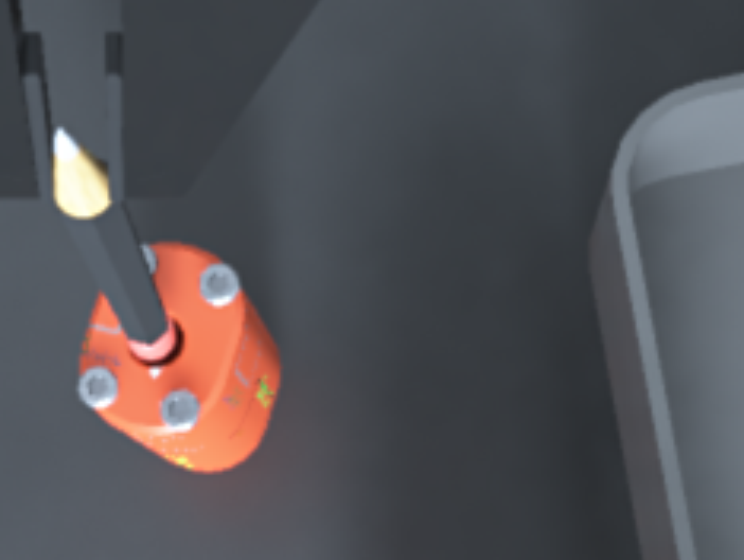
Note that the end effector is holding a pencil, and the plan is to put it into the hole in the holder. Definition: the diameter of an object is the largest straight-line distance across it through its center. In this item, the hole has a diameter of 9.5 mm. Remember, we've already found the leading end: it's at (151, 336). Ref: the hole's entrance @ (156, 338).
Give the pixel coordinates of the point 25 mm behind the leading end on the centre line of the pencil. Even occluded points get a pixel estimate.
(136, 303)
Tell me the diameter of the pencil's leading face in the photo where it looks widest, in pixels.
36
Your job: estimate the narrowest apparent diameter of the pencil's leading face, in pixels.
35
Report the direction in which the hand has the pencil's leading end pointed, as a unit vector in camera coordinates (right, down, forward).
[0.10, 0.09, 0.99]
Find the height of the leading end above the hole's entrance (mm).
4
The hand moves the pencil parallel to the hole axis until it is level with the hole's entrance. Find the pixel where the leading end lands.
(156, 340)
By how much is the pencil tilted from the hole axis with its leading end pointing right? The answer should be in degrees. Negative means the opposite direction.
-6
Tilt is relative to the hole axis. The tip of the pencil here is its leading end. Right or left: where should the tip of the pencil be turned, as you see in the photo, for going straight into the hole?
right
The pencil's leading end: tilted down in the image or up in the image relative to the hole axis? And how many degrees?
0°
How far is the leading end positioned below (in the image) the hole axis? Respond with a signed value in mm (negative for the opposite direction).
0
